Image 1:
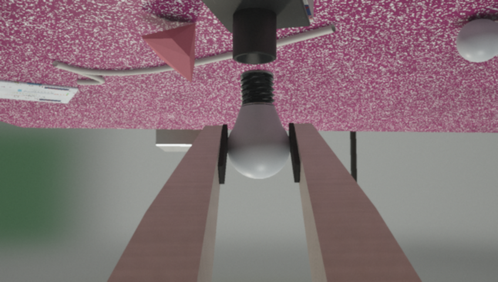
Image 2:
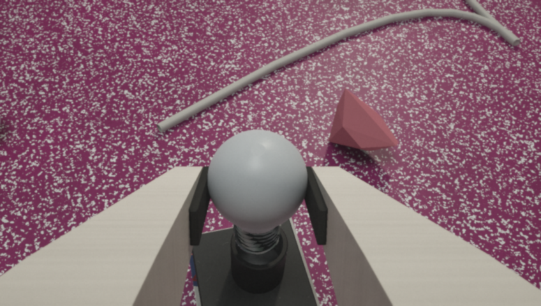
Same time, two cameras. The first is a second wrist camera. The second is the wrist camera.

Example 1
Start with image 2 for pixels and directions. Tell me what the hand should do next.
Swing the grasped part's rear end 3.1 degrees farther from the camera, pivoting on its leading end. Move the grasped part 0.9 mm right and 0.9 mm farther from the camera. Then push it straight in.
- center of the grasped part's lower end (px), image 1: (256, 74)
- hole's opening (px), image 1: (254, 58)
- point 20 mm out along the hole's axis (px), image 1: (254, 107)
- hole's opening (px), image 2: (259, 242)
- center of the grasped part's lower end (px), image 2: (256, 234)
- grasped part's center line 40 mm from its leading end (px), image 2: (257, 155)
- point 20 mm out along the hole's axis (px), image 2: (261, 207)
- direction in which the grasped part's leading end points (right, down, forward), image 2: [-0.02, 0.59, 0.81]
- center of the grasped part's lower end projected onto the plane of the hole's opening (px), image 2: (256, 245)
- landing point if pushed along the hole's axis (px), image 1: (256, 58)
